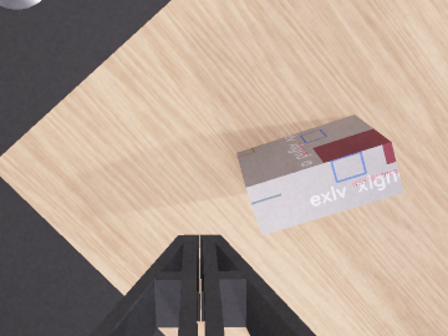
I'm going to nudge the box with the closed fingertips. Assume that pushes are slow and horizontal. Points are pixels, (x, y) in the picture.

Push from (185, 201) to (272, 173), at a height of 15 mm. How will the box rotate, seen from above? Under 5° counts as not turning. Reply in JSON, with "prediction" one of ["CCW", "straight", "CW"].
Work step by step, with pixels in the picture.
In the picture, it goes mostly right.
The center of mass is at (311, 170). Projected to the push's height, it's at (306, 162).
The push's line passes through the center of mass.
Pushing right, through the center of mass, slides it with almost no turn.
Answer: {"prediction": "straight"}
